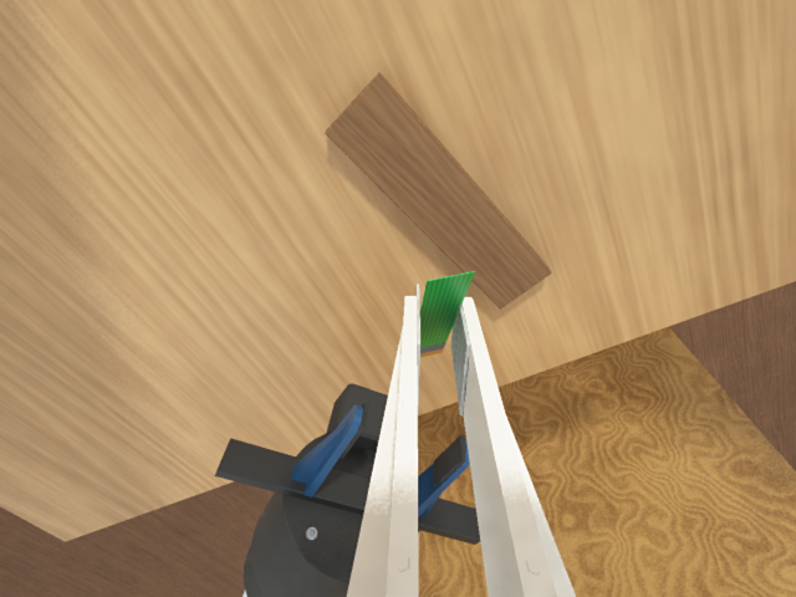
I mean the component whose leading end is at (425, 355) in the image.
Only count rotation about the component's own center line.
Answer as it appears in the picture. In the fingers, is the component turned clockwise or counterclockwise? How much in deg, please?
16 degrees counterclockwise
